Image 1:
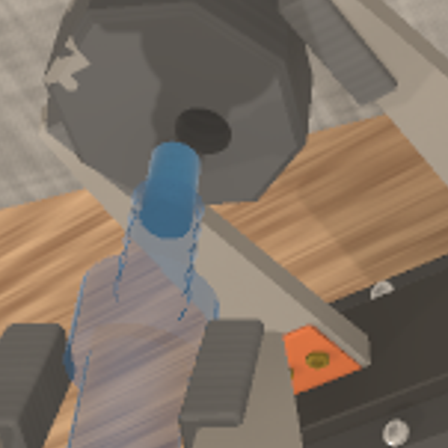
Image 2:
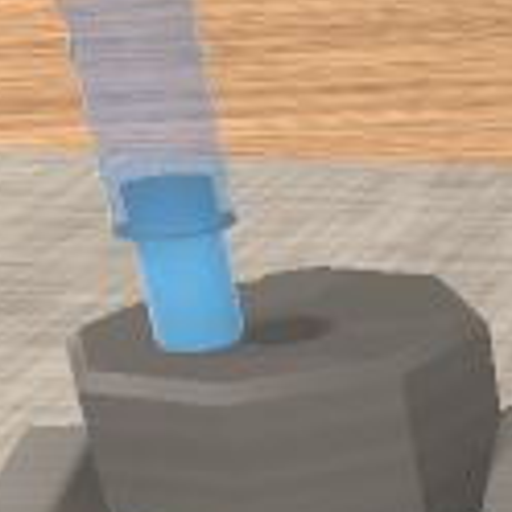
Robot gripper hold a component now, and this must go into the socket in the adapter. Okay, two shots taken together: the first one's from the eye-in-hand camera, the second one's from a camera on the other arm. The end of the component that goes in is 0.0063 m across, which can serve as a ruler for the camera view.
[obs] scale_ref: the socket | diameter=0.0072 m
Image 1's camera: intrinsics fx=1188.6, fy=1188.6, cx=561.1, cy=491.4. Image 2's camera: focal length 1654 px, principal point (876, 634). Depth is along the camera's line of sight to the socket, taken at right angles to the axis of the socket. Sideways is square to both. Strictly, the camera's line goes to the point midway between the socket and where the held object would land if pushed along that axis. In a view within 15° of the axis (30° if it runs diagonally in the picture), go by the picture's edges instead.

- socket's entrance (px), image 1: (203, 131)
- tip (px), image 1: (176, 160)
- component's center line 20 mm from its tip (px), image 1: (157, 265)
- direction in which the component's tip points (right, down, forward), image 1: [-0.07, -0.81, 0.58]
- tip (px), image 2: (201, 339)
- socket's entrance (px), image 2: (286, 330)
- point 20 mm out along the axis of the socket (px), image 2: (232, 61)
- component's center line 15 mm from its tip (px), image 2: (156, 138)
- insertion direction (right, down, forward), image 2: [0.02, 0.88, 0.48]
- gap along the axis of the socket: 0.2 mm
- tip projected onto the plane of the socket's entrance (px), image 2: (201, 341)
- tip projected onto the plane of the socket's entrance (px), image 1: (176, 159)

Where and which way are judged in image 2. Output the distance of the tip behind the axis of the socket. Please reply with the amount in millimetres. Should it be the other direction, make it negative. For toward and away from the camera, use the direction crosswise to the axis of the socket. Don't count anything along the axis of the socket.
0.0

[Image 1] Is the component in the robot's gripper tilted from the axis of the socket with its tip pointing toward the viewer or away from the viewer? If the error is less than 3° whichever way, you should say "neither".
neither

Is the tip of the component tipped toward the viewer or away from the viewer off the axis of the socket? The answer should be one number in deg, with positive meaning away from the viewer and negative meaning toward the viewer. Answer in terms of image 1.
0
